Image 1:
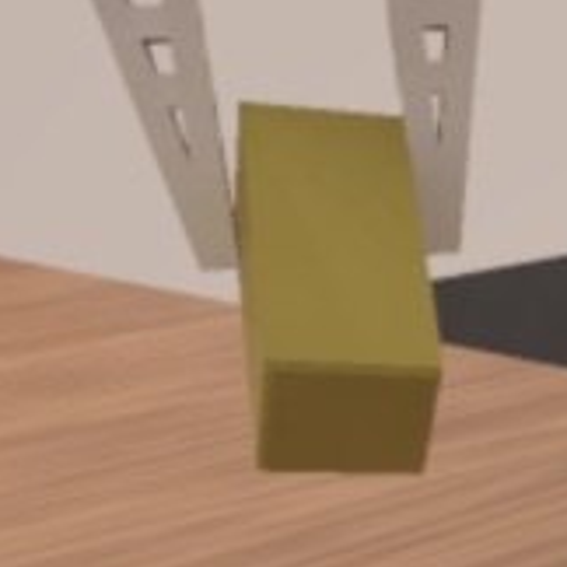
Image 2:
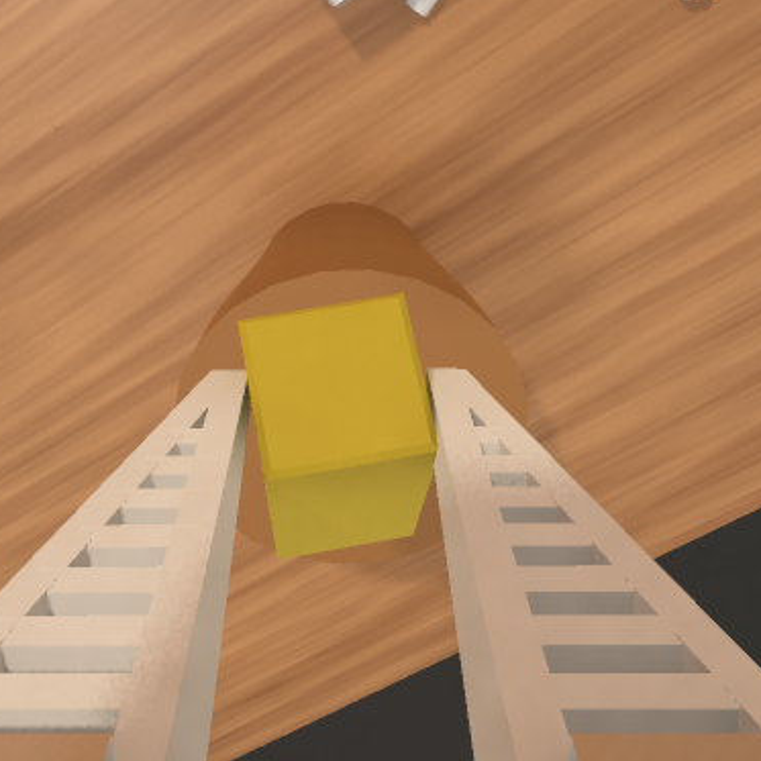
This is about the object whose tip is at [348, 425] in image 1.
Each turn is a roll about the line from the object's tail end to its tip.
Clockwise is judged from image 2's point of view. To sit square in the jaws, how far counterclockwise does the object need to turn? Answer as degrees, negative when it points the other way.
-10
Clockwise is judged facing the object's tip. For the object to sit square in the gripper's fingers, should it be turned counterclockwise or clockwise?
counterclockwise
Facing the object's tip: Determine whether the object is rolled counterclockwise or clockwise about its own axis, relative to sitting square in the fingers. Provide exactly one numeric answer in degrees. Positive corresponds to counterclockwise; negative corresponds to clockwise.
-10
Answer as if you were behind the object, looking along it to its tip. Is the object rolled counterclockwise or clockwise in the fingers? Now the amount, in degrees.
counterclockwise, 10°
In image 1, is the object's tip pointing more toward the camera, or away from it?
toward
